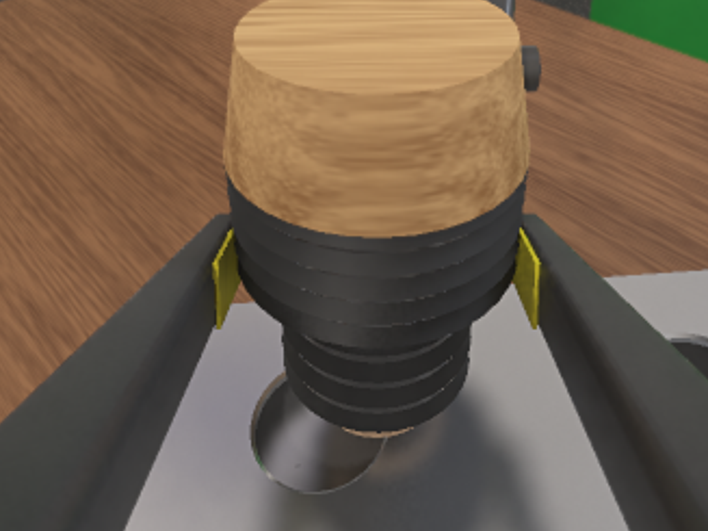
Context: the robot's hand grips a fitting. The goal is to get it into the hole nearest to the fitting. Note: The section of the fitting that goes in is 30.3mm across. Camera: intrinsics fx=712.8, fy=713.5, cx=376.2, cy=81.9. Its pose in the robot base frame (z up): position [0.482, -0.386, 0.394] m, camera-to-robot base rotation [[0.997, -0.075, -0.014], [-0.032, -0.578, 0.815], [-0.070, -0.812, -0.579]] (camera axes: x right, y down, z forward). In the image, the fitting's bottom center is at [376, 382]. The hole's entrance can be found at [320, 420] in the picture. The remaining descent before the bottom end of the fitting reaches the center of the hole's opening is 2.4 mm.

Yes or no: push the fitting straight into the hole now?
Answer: No. Swing the fitting's top 5° left and 7° toward the camera, pivoting on its bottom. Move the fitting 1.4 cm left and 0.5 cm toward the camera. Then guide it straight in.
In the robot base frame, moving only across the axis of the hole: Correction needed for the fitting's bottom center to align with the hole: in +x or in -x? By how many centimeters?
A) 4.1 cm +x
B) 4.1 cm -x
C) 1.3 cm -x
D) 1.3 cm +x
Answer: C
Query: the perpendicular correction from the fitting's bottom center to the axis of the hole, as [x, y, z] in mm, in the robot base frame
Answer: [-13.4, -7.0, 0.0]
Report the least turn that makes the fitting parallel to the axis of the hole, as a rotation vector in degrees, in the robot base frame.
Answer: [8, -4, 0]
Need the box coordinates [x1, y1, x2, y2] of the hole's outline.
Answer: [253, 360, 386, 489]
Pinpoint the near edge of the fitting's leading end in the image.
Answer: [388, 436]
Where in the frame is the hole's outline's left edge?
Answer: [253, 435]
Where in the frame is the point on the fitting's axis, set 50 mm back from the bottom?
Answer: [376, 211]
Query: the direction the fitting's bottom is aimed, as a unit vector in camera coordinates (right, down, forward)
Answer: [0.00, 0.89, 0.46]
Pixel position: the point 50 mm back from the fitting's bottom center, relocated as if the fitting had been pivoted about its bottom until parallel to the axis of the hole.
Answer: [358, 236]
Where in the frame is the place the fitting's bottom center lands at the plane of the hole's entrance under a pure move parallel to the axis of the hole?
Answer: [377, 388]
